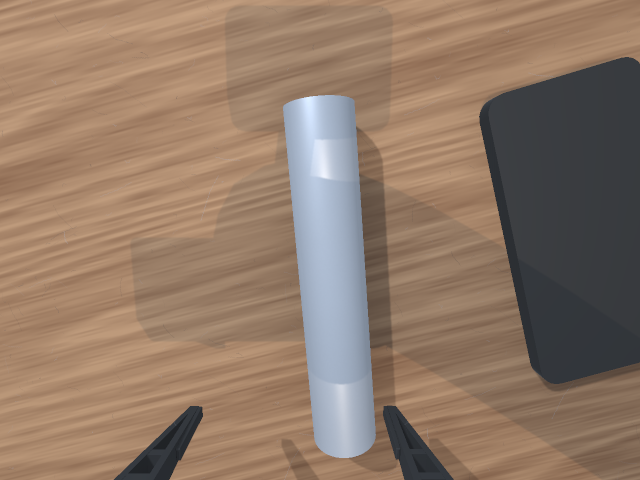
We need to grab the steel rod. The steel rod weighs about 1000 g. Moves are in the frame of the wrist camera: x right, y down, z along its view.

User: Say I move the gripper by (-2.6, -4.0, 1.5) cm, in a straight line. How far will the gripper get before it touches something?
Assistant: About 3.1 cm

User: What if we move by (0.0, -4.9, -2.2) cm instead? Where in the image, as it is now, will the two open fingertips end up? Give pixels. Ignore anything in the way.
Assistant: (180, 304) and (395, 304)

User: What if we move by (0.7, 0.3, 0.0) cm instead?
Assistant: (220, 418) and (400, 417)

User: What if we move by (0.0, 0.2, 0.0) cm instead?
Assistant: (202, 415) and (383, 414)

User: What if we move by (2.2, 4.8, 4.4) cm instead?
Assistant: (271, 457) and (407, 457)

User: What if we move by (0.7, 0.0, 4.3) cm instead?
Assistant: (243, 370) and (381, 370)

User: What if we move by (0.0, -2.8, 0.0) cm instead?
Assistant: (202, 343) and (383, 343)
